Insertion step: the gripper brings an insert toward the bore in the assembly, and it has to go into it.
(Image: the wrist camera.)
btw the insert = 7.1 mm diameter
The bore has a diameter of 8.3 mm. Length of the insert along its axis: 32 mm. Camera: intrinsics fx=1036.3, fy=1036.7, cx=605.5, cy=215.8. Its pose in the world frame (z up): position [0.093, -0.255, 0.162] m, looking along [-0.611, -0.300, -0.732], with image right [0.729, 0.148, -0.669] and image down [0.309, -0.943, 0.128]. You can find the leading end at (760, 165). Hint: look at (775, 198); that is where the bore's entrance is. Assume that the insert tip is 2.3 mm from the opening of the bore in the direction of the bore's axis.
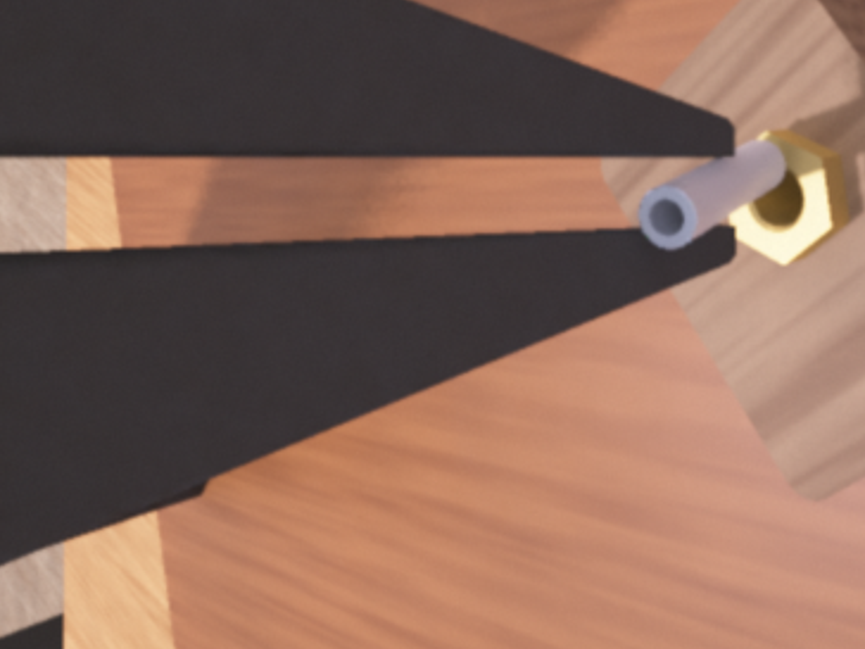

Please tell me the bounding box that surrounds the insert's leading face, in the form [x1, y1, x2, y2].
[735, 139, 785, 190]

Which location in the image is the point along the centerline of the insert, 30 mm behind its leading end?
(672, 214)

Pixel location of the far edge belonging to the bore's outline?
(750, 202)

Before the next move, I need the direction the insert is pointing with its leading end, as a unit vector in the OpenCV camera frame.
[0.45, -0.22, 0.86]

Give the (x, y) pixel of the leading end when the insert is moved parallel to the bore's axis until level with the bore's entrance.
(769, 163)

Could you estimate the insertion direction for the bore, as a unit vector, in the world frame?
[0.00, 0.00, -1.00]

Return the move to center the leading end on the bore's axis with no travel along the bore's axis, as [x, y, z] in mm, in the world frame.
[2.0, -4.4, 0.0]

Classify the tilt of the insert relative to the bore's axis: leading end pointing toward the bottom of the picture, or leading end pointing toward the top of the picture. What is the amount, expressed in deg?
up, 8°

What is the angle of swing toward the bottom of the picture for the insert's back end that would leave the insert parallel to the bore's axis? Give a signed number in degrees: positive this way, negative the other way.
-8

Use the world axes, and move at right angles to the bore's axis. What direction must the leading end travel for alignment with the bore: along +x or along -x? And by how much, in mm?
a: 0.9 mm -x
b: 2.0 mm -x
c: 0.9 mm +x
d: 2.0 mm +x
d

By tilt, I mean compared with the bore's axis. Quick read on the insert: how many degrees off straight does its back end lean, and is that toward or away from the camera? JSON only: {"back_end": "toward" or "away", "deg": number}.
{"back_end": "toward", "deg": 14}

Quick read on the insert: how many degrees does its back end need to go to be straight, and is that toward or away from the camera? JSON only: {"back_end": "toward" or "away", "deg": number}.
{"back_end": "away", "deg": 14}

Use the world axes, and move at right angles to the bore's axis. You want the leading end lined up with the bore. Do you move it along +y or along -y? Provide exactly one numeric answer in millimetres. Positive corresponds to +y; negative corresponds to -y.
-4.4
